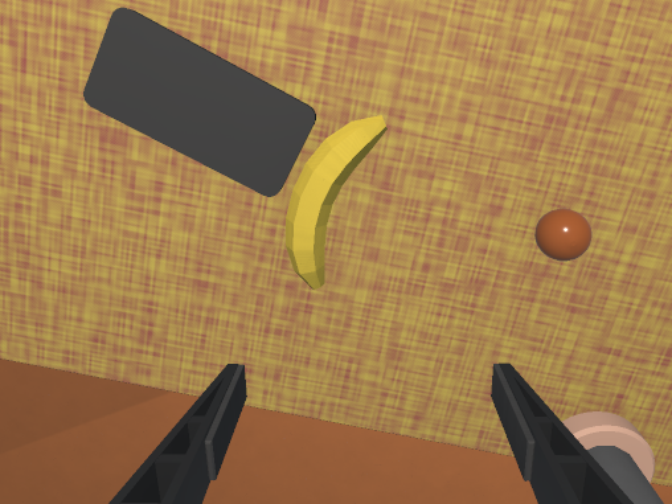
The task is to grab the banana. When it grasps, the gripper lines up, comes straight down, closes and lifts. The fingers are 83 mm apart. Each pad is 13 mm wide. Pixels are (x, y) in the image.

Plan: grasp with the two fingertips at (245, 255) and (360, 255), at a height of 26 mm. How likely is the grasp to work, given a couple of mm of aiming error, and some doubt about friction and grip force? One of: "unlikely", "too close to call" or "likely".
too close to call
